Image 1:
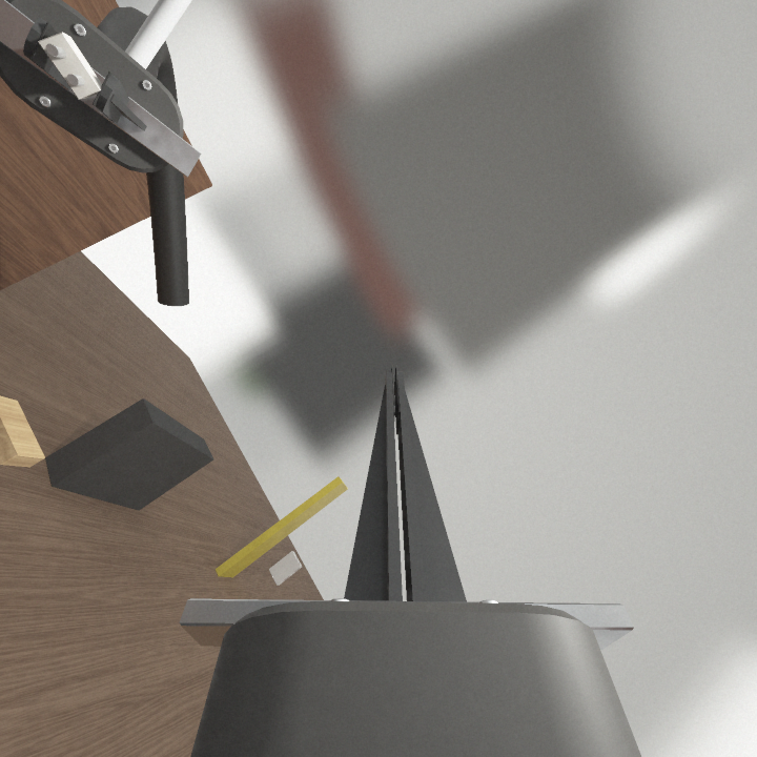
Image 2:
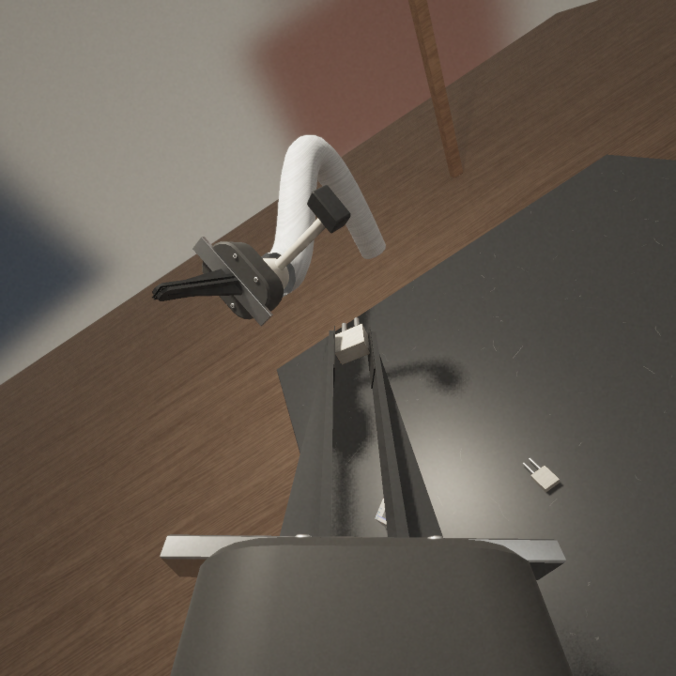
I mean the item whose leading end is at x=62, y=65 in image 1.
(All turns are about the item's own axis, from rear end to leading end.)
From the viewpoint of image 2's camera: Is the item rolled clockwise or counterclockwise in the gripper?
Counterclockwise

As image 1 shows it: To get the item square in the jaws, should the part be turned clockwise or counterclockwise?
Counterclockwise
